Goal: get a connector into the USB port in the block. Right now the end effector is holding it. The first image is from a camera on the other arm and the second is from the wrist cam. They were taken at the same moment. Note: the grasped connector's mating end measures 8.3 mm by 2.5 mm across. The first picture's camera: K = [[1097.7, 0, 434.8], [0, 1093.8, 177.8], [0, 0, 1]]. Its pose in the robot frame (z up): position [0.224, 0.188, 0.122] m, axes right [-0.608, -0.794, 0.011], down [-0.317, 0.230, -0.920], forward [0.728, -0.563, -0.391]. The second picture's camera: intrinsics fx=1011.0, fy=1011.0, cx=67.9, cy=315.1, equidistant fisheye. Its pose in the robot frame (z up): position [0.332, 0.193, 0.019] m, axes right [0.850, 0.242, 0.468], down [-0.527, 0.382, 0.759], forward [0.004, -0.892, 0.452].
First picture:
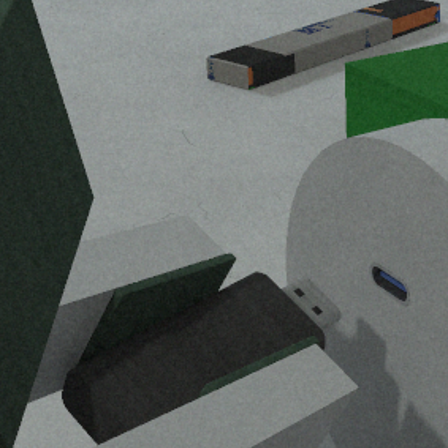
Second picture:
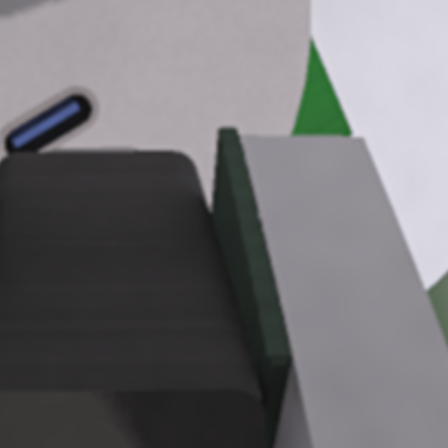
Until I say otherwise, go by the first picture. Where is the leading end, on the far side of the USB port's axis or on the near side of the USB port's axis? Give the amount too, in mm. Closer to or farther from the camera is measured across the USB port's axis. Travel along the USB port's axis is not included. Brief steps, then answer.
The first picture: leading end at (321, 297), USB port at (389, 283)
The second picture: leading end at (93, 161), USB port at (48, 126)
Let g be the gap along the axis, d the offset away from the first picture's camera, and s the offset downward in the first picture
s ≈ -1.2 mm
In the first picture it looks 9.6 mm out along the axis: 0.86 g + 0.5 d = 9.6
In the second picture it looks -0.5 mm across the axis (down is positive): -0.96 d + 0.3 s = -0.5
Solving: g = 11.1 mm, d = 0.1 mm
Final answer: 0.1 mm to the far side

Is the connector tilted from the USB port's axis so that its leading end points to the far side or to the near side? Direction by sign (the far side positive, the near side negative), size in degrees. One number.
13

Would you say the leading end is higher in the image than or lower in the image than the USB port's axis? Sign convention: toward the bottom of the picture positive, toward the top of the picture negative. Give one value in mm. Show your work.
Leading end at (321, 297), USB port at (389, 283)
Gap along the axis ≈ 11.0 mm
Pushed straight in, it lands at (386, 275)
Its miss has a component of 8.5 px toward the top of the picture
Scale that way ≈ 6.87 px/mm
Offset = 8.5 / 6.87 = 1.2 mm
Final answer: -1.2

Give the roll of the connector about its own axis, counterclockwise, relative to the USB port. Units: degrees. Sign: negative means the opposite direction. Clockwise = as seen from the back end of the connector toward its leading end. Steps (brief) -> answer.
Across its leading end, its midline runs from (302, 278) to (341, 317)
Matched to the USB port, that would run from (300, 289) to (343, 306)
So it's rolled about 27° clockwise
Final answer: -27

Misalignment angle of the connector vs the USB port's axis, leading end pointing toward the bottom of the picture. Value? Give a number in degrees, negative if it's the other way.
-9

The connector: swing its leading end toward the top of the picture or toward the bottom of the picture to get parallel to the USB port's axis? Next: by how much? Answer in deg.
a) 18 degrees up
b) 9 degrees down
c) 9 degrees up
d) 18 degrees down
b
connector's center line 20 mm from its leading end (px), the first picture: (214, 360)
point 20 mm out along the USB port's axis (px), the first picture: (268, 325)
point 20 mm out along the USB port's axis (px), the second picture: (111, 186)
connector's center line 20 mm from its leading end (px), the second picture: (100, 280)
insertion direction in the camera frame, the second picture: [-0.24, -0.38, 0.89]
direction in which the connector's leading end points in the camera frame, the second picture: [0.00, -0.50, 0.86]
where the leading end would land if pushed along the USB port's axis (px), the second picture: (60, 131)
